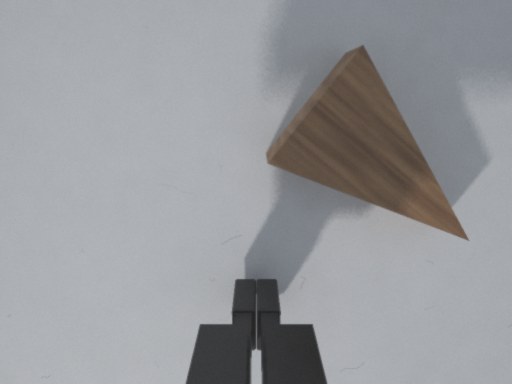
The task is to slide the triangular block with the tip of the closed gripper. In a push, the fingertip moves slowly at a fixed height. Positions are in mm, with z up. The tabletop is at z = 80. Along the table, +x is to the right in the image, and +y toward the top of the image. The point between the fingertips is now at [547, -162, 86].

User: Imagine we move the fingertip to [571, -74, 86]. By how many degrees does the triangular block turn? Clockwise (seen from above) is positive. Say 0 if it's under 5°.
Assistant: 53

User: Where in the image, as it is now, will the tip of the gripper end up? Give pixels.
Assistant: [319, 98]

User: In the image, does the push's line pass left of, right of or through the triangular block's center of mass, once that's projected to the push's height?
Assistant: Left of it
